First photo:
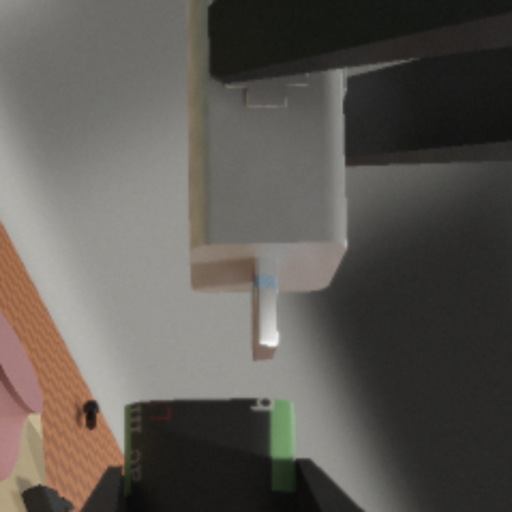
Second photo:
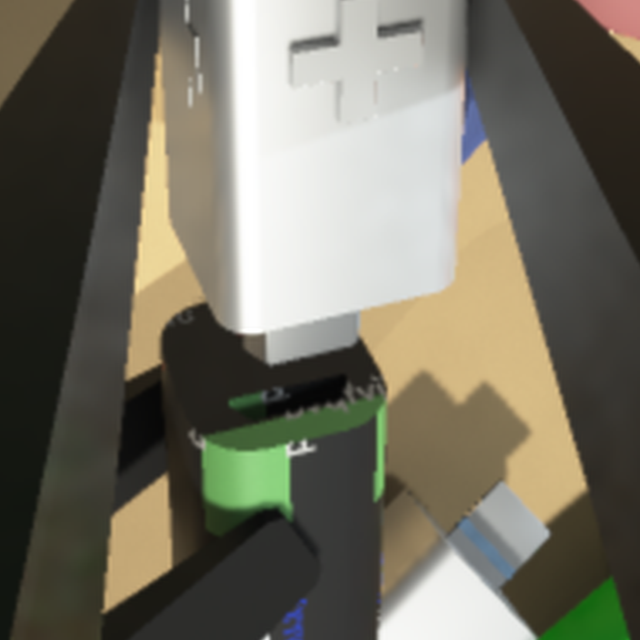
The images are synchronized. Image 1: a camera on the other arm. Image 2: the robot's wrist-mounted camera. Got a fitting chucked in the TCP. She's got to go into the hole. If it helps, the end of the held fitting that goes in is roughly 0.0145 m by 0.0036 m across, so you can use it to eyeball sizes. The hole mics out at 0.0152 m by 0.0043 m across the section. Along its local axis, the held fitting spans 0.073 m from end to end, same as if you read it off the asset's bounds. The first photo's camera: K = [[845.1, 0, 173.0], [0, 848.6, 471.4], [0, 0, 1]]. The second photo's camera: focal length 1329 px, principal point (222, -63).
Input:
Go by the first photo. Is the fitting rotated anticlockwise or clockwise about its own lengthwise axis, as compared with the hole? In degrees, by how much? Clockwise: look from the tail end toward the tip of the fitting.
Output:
1° anticlockwise
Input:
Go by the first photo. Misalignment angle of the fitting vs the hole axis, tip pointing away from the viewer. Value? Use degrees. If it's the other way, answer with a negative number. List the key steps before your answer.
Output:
Tip at (265, 352)
30 mm back along its center line: (262, 181)
If it were straight, that would be at (262, 181)
The difference has a component of 0.0 px away from the viewer
At about 2.37 px/mm, that's 0.0 / 2.37 = 0.0 mm
Its tail end leans asin(0.0 / 30) = 0° that way
Answer: 0
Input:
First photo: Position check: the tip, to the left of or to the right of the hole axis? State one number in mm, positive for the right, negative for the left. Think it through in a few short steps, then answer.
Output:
Tip at (265, 352), hole at (250, 410)
Gap along the axis ≈ 10.0 mm
Pushed straight in, it lands at (266, 410)
Its miss has a component of 16.1 px to the right
Scale that way ≈ 5.91 px/mm
Offset = 16.1 / 5.91 = 2.7 mm
Answer: 2.7
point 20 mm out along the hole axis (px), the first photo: (248, 294)
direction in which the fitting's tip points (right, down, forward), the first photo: [0.01, 1.00, -0.07]
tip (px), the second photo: (307, 345)
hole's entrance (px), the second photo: (292, 398)
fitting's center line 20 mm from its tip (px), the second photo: (306, 200)
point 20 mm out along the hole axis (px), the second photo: (291, 262)
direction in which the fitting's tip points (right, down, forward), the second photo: [0.03, 0.92, 0.39]
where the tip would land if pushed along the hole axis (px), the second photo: (307, 412)
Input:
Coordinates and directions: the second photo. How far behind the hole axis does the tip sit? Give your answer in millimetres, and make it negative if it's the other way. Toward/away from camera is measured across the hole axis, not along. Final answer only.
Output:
-2.3
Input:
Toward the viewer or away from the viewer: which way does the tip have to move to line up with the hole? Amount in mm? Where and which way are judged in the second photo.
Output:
2.3 mm away
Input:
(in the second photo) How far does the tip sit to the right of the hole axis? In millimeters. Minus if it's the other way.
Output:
1.8
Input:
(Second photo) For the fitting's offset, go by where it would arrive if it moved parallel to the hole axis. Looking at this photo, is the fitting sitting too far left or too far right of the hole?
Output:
It's sitting too far right.
